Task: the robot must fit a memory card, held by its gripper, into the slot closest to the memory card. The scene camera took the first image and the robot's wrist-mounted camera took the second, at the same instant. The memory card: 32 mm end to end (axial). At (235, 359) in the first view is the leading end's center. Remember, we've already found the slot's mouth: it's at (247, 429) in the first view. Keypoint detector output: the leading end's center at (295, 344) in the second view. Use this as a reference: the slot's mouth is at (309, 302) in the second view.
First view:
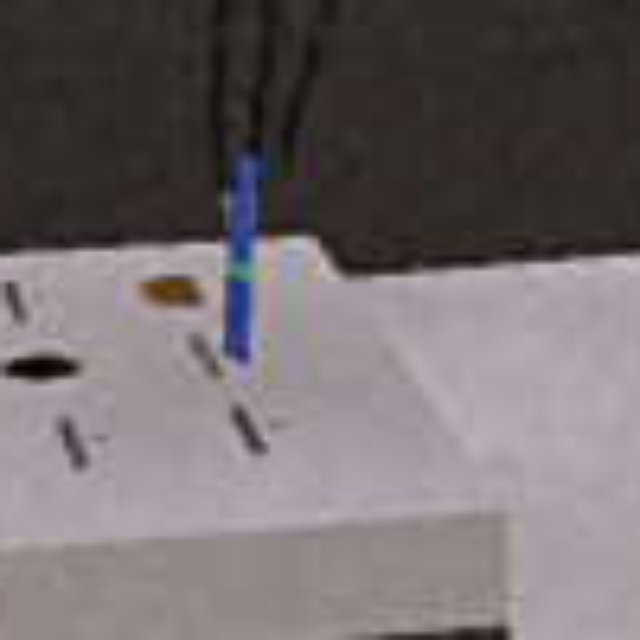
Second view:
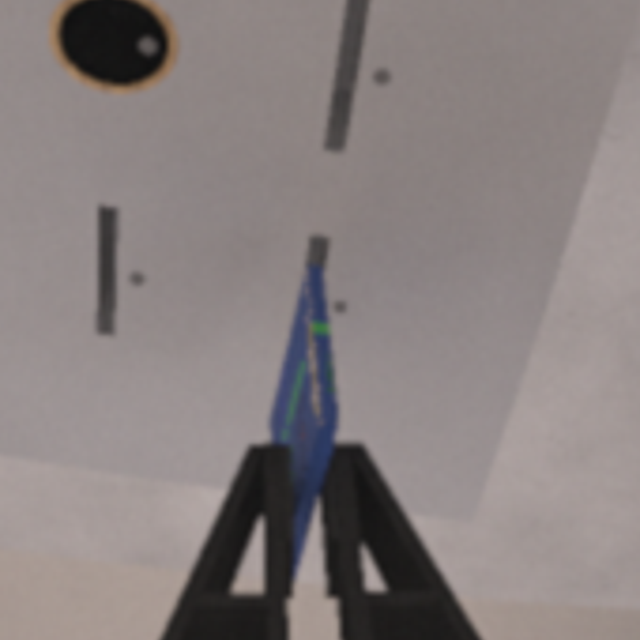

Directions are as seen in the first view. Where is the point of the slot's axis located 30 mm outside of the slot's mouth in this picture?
(245, 246)
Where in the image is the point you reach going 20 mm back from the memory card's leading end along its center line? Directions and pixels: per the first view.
(240, 232)
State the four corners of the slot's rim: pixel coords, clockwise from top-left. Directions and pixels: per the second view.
(310, 234), (330, 237), (308, 363), (290, 361)
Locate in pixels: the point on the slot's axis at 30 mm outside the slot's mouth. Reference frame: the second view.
(289, 479)
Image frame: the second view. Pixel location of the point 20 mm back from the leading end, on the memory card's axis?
(302, 440)
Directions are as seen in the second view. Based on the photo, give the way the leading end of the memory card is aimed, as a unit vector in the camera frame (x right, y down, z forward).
[0.00, -0.50, 0.87]
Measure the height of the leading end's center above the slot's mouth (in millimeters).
11
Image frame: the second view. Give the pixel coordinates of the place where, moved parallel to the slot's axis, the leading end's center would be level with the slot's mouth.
(302, 285)
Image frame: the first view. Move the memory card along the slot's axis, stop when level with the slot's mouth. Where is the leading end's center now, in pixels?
(235, 424)
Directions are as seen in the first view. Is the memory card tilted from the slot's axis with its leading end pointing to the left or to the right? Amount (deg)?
3° left
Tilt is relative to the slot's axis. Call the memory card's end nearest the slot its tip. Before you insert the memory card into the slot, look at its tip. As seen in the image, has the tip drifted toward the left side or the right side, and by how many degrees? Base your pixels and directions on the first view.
The left side, 3 degrees
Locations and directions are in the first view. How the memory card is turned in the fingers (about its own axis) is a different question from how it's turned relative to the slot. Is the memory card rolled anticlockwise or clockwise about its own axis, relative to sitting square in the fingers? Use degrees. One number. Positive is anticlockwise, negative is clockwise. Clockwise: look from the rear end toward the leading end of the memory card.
-10
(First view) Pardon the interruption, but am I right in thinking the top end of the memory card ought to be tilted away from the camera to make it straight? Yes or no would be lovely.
No
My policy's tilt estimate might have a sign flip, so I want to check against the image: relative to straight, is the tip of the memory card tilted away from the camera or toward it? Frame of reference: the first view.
The tip is tilted toward the camera.
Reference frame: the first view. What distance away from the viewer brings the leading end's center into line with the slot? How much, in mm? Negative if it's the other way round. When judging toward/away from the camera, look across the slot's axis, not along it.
-3
